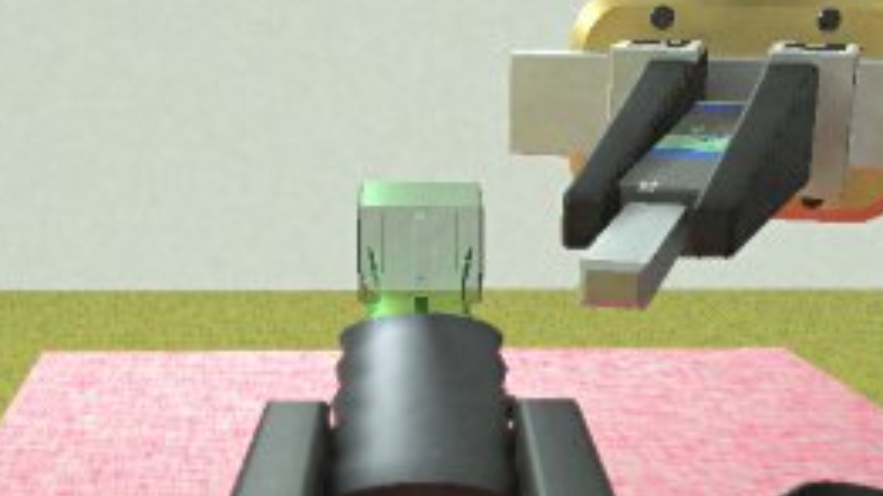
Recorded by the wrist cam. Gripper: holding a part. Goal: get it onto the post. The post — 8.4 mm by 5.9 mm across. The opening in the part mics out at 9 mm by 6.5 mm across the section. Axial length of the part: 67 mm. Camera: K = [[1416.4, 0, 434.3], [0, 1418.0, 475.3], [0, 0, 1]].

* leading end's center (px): (420, 230)
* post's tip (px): (611, 286)
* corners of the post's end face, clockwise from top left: (585, 269), (637, 272), (636, 303), (584, 300)
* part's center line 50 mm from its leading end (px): (421, 414)
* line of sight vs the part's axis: 19.5°
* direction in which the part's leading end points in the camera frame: [-0.01, -0.49, 0.87]
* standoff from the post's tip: 2.9 mm
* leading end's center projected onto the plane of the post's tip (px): (427, 225)
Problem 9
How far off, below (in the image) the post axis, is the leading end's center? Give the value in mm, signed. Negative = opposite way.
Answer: -5.9
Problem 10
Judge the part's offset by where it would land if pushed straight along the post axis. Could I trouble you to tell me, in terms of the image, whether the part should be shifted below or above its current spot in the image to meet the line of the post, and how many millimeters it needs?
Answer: Below, 5.9 mm
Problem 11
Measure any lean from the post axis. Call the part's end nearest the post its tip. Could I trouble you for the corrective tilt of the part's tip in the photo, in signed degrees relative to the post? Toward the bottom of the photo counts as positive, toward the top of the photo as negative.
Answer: +6.8°
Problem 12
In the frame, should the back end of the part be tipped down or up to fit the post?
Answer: up
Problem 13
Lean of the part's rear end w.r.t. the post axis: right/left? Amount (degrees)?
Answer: right, 17.7°
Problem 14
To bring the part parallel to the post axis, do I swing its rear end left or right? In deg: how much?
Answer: left, 17.7°
